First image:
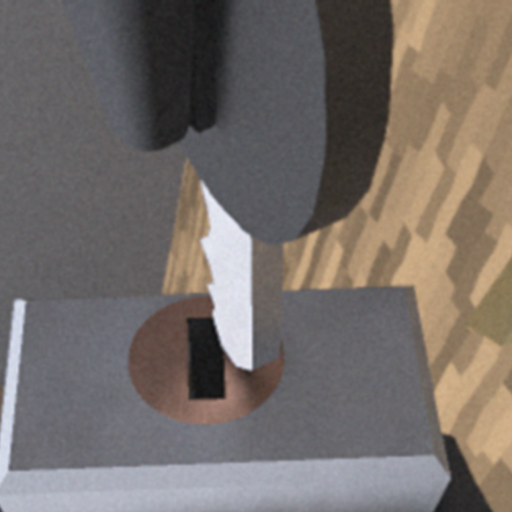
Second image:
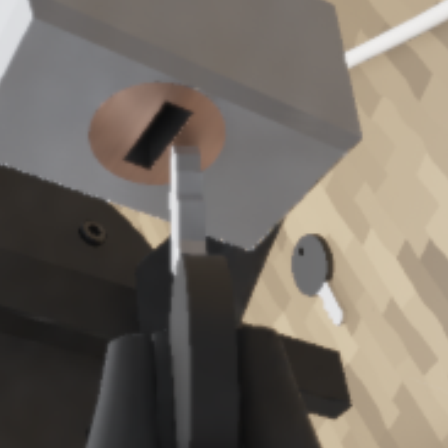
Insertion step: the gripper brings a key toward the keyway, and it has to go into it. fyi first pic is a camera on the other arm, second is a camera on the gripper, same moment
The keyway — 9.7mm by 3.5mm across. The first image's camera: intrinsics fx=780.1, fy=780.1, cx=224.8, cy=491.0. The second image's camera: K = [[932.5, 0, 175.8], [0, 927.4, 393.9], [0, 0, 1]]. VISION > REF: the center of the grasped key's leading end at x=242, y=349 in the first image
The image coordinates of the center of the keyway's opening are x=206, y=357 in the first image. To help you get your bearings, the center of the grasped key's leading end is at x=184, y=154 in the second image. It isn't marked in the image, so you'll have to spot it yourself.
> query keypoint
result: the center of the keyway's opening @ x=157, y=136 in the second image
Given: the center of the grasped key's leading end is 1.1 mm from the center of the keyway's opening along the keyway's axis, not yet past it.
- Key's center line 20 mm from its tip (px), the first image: x=236, y=174
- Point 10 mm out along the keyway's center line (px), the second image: x=161, y=205
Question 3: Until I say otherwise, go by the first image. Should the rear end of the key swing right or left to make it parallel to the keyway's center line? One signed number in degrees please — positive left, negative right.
-2
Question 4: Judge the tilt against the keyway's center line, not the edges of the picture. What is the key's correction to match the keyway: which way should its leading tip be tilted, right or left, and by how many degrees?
Left, 2 degrees
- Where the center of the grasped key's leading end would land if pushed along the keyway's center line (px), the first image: x=242, y=356
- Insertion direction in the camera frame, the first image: [0.01, 0.45, 0.89]
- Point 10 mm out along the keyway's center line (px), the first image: x=201, y=285
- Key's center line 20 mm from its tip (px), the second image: x=192, y=298
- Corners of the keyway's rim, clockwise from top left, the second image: x=165, y=99, x=194, y=112, x=150, y=170, x=122, y=159
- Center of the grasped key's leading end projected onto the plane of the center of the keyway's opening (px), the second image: x=184, y=147
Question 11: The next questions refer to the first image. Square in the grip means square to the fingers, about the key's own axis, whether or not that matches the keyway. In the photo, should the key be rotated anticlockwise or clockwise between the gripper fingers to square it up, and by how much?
It should be rotated 7° anticlockwise between the fingers.
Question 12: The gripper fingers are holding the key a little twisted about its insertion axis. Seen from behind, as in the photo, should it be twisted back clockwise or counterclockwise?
Counterclockwise
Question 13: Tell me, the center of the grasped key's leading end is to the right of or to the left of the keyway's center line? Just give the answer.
Right
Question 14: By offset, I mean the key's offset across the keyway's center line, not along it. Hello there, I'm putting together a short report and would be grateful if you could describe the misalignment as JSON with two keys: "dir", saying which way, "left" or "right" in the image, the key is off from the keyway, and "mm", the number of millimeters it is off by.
{"dir": "right", "mm": 3}
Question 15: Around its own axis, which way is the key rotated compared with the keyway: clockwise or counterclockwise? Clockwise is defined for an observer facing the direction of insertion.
Counterclockwise
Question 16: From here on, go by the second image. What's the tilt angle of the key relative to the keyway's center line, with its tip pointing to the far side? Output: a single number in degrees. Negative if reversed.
1
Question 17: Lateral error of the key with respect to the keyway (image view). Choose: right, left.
Right
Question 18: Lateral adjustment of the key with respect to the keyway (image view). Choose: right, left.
Left
